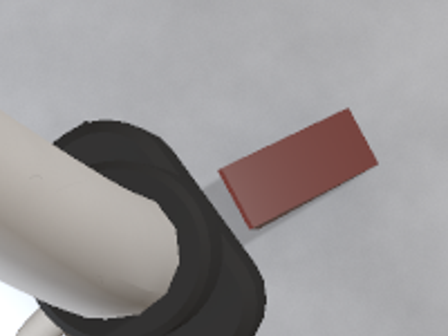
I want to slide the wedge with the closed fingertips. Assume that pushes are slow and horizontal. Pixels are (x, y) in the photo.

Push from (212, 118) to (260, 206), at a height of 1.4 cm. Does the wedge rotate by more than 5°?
Yes
